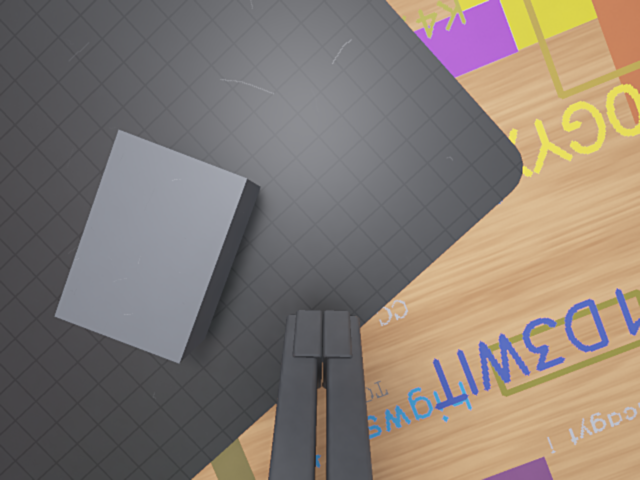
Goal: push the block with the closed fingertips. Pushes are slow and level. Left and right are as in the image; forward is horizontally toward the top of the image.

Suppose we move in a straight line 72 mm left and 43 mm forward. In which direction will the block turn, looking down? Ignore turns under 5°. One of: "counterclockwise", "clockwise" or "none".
counterclockwise

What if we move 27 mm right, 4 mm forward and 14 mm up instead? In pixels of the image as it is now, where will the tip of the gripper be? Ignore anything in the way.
[400, 330]

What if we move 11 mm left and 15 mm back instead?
[295, 366]

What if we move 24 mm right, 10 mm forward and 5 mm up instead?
[388, 306]
